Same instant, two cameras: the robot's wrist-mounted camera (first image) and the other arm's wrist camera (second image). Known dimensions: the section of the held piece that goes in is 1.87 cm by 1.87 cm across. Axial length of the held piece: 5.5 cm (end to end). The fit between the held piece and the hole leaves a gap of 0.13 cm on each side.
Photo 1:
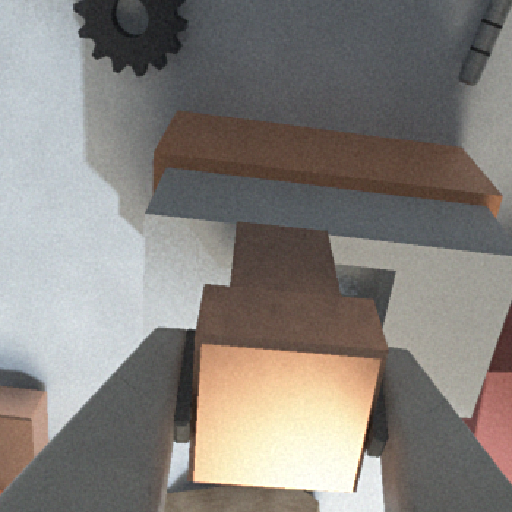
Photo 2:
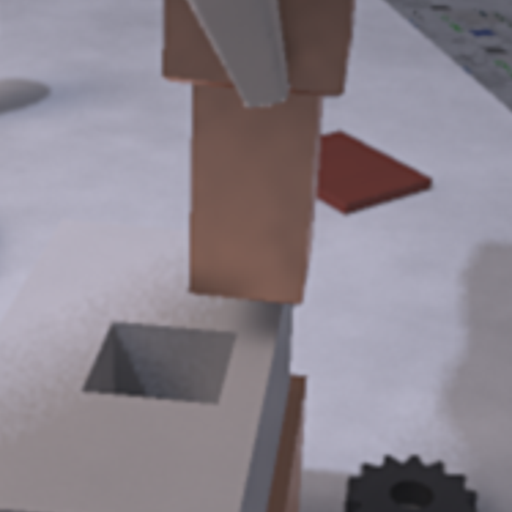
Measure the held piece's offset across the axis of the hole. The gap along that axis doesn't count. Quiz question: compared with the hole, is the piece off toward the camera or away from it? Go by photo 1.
Toward it
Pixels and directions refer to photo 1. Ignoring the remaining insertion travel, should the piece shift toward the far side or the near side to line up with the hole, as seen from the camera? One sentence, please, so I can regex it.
It should shift toward the far side.
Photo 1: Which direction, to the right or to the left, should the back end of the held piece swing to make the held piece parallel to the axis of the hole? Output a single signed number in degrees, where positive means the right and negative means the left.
-1
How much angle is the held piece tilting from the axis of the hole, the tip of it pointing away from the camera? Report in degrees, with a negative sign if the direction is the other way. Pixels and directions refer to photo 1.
1
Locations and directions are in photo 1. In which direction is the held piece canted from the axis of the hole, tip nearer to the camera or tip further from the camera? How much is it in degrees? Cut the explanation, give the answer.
Further, 1°
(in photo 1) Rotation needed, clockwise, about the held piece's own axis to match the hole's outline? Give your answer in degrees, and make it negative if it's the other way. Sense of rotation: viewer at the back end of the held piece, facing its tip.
1
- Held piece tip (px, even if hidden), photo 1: (277, 266)
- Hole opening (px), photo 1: (342, 306)
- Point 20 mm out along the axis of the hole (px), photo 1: (350, 352)
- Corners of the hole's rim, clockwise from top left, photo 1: (303, 260), (396, 270), (377, 349), (291, 340)
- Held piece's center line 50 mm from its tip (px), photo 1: (281, 404)
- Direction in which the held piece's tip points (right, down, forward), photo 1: [-0.03, -0.52, 0.85]
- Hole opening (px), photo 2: (162, 360)
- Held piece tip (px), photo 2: (252, 274)
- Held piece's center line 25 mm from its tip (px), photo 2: (259, 137)
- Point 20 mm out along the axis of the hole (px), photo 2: (161, 250)
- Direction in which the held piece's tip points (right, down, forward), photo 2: [-0.07, 0.85, 0.52]
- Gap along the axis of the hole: 8.0 mm
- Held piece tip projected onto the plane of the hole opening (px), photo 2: (250, 315)
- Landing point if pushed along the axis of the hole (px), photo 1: (277, 251)
